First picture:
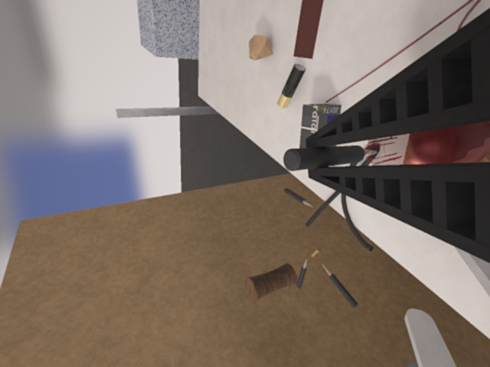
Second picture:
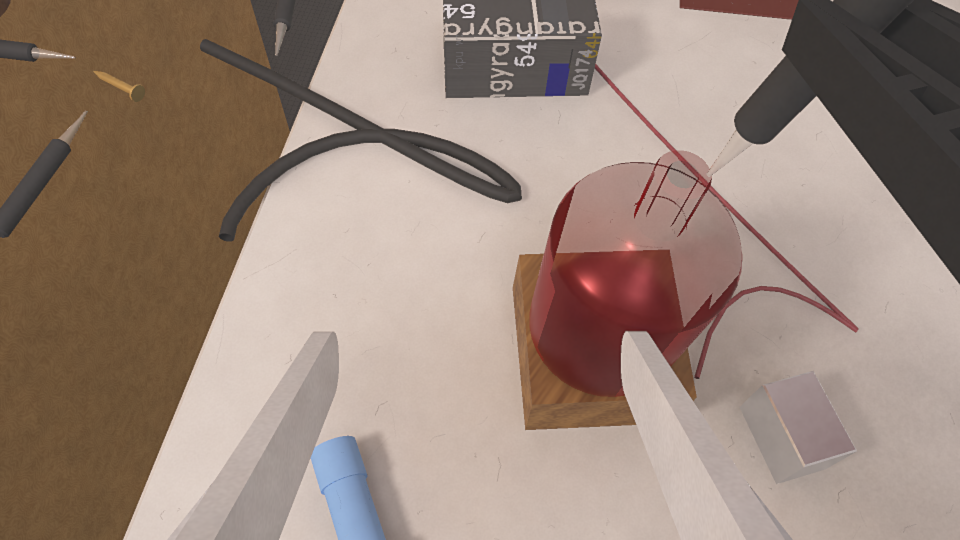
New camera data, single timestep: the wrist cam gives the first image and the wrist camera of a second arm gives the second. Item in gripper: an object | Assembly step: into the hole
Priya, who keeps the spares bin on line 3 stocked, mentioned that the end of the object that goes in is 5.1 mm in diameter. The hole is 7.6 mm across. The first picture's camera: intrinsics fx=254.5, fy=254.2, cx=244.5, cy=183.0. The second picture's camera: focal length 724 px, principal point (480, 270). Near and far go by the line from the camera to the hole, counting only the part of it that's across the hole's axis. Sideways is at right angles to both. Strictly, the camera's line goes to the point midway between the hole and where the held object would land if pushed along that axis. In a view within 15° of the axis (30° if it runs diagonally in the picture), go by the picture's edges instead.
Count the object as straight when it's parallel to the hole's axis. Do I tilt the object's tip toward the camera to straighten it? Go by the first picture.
Yes.
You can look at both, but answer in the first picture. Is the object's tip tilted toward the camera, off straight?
No.
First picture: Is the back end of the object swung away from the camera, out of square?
No
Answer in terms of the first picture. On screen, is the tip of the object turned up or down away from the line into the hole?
down
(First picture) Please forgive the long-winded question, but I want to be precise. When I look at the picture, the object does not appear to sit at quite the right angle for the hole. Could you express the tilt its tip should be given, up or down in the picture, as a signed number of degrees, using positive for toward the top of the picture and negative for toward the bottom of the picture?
+3°
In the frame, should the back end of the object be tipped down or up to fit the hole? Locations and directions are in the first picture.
down
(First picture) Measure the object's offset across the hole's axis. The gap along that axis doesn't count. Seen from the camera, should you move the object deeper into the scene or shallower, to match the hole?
Deeper
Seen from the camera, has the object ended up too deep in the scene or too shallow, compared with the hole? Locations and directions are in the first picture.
Too shallow
